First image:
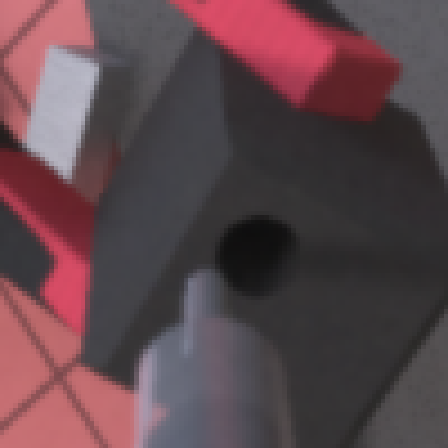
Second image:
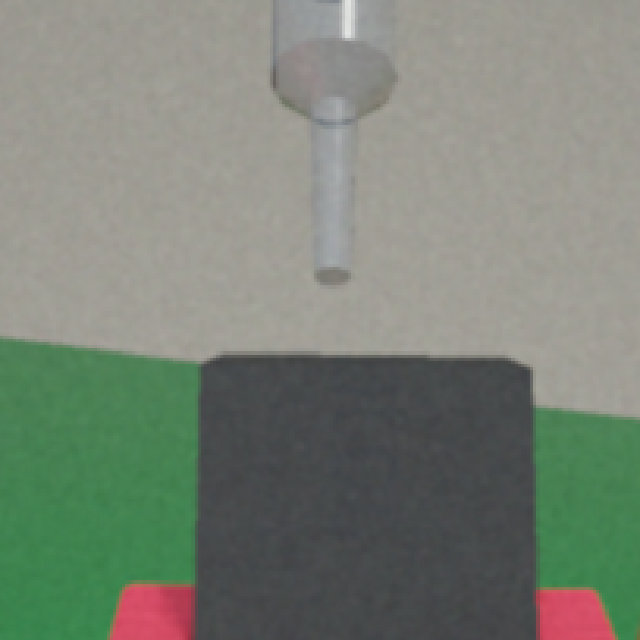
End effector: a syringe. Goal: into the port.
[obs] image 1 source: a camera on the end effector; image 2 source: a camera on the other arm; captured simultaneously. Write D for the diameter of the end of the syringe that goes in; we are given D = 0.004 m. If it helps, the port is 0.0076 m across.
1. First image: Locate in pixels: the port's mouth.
(258, 257)
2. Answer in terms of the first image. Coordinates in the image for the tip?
(206, 287)
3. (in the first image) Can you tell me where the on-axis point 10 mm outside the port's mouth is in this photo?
(264, 303)
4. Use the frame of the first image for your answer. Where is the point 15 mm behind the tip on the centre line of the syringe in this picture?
(210, 367)
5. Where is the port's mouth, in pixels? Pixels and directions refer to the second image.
(309, 387)
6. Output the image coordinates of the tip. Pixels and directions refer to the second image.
(332, 276)
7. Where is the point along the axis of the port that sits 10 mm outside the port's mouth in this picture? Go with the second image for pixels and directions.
(310, 278)
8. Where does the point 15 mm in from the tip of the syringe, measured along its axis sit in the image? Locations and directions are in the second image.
(333, 112)
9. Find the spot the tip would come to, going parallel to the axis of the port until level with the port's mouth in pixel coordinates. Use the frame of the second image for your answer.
(332, 366)
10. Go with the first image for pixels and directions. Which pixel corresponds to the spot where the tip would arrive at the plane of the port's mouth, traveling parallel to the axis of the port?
(205, 251)
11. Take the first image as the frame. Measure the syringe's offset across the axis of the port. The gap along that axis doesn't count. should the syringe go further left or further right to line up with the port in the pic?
further right
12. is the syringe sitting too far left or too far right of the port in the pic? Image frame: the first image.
too far left
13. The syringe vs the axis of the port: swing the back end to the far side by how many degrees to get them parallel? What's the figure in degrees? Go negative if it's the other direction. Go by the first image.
0.0
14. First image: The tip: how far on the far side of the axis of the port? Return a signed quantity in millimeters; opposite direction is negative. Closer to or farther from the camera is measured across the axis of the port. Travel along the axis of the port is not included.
-1
